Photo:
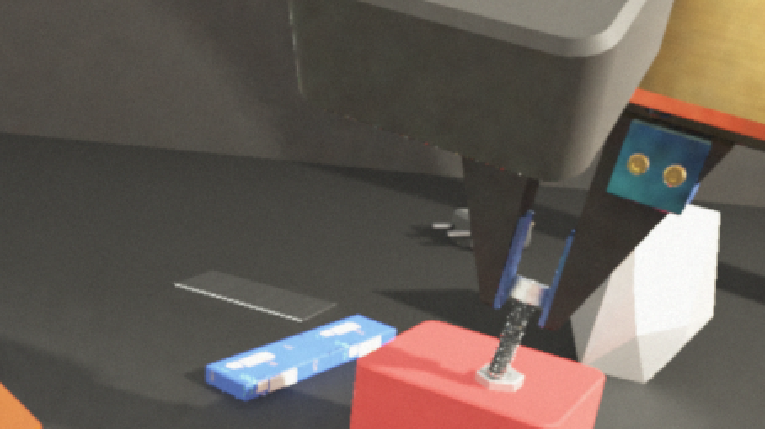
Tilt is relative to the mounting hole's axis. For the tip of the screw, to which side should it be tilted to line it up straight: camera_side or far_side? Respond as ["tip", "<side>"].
["tip", "far_side"]
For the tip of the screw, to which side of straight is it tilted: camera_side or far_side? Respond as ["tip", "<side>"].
["tip", "camera_side"]
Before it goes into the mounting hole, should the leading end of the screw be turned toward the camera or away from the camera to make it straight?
away
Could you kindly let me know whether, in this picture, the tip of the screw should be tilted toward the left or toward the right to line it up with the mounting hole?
The tip should be tilted toward the right.
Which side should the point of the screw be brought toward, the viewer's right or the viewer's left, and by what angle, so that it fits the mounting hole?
The viewer's right, 12°
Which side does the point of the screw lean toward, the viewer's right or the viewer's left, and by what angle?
The viewer's left, 12°
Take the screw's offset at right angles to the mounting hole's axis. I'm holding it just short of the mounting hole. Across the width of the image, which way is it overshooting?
To the left.
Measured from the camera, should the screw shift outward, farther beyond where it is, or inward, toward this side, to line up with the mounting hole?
Outward
